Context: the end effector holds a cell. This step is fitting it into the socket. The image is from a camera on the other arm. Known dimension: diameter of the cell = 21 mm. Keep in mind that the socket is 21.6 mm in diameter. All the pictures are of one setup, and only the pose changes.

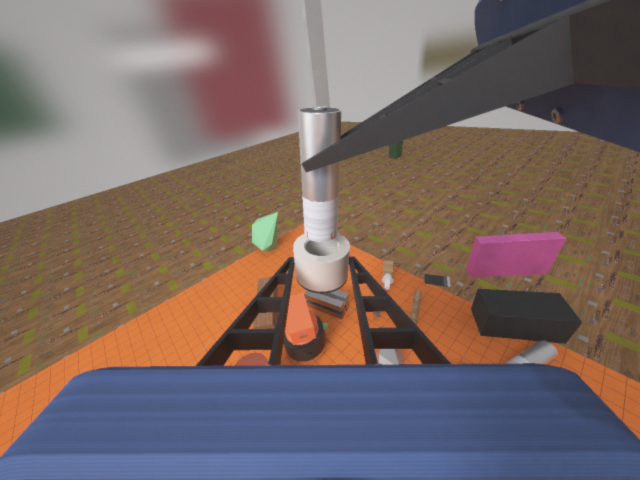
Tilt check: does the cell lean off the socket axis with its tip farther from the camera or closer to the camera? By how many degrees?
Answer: 0.0 degrees
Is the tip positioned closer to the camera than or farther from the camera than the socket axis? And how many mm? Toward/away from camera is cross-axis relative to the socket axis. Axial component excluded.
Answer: 0 mm
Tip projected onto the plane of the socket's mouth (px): (321, 245)
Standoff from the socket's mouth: 9 mm

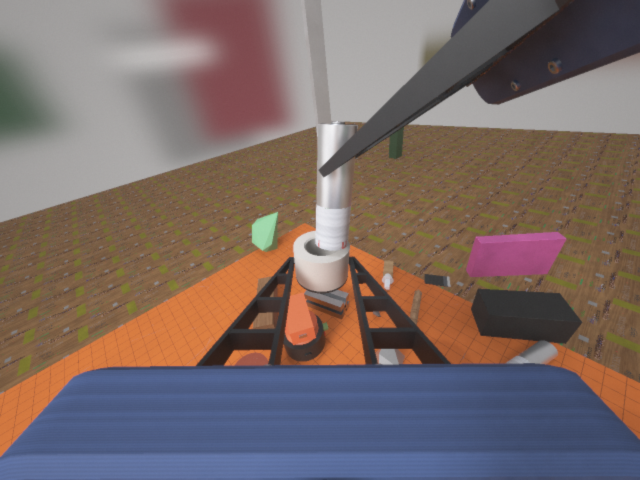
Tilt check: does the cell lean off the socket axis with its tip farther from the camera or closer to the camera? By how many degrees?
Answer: Closer, 8.8 degrees
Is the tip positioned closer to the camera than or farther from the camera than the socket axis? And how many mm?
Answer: Closer, 1 mm
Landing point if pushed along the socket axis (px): (331, 246)
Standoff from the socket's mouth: 2 mm

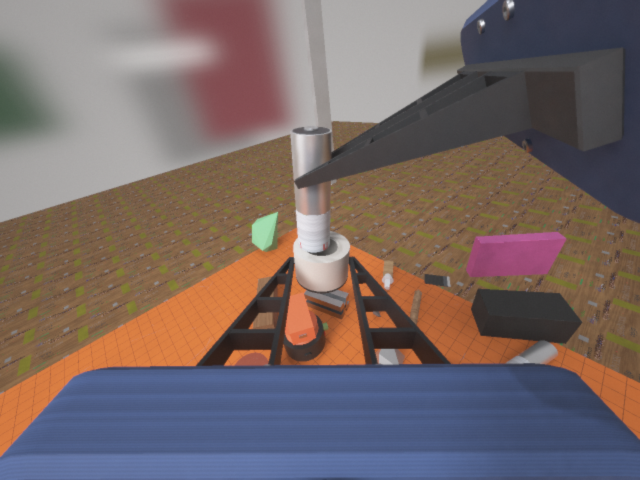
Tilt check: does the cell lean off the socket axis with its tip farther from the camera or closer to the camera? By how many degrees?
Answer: Farther, 0.5 degrees
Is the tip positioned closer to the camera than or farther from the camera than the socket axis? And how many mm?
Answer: Farther, 2 mm
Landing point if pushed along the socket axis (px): (314, 243)
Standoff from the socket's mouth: 0 mm

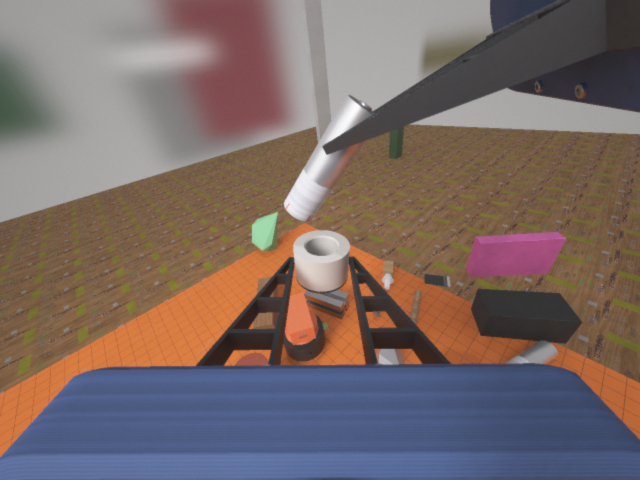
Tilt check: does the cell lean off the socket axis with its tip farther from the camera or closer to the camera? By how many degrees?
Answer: Farther, 6.9 degrees
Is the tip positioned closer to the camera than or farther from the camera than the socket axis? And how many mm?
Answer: Farther, 11 mm
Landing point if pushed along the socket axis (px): (300, 236)
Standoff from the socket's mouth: 21 mm

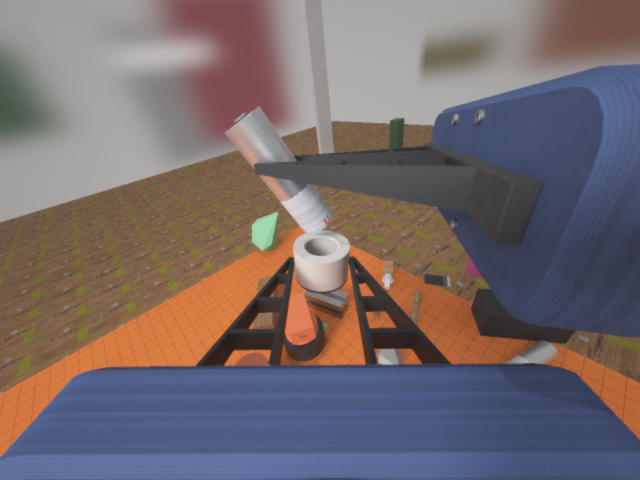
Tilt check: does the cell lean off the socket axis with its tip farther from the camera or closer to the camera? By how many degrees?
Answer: Farther, 2.3 degrees
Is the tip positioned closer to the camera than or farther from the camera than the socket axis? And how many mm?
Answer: Farther, 1 mm
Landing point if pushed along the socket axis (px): (319, 243)
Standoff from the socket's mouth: 16 mm

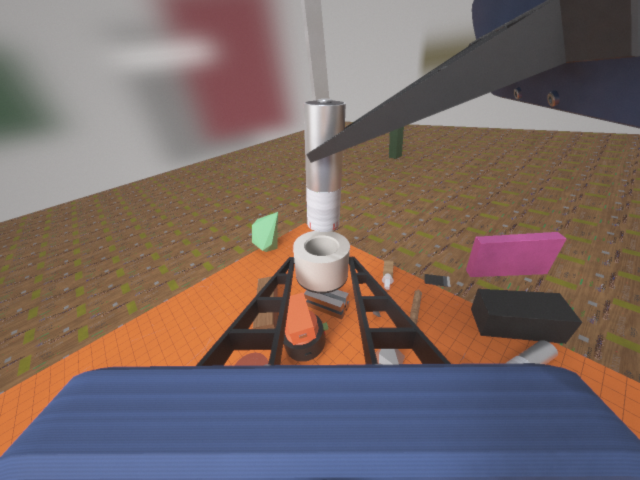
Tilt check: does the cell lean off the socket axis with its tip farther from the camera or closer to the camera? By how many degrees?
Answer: Farther, 0.9 degrees
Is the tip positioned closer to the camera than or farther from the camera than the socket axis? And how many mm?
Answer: Farther, 8 mm
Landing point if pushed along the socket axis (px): (323, 238)
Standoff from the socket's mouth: 12 mm

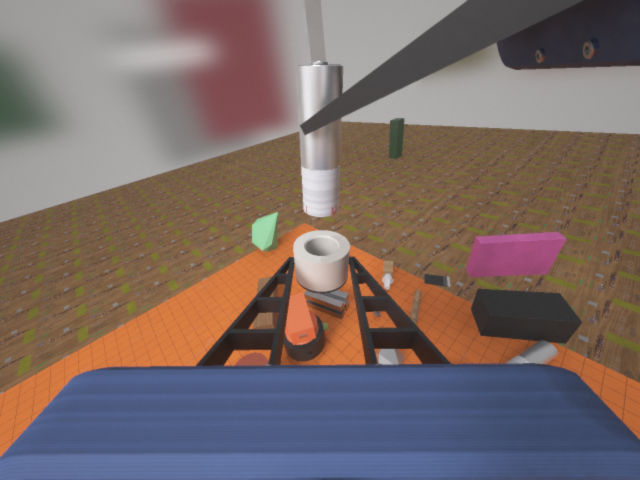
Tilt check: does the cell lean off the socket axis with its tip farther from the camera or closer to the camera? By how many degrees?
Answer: 0.0 degrees
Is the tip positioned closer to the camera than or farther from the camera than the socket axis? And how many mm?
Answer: 0 mm
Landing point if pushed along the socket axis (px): (321, 245)
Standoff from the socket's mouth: 27 mm

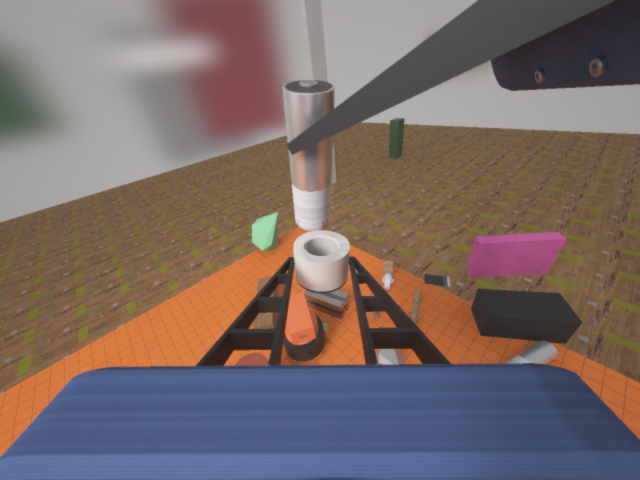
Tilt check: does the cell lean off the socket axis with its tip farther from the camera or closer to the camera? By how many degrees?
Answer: Farther, 11.2 degrees
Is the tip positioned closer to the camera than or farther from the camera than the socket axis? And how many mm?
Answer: Closer, 2 mm
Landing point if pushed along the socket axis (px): (313, 247)
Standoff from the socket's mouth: 21 mm
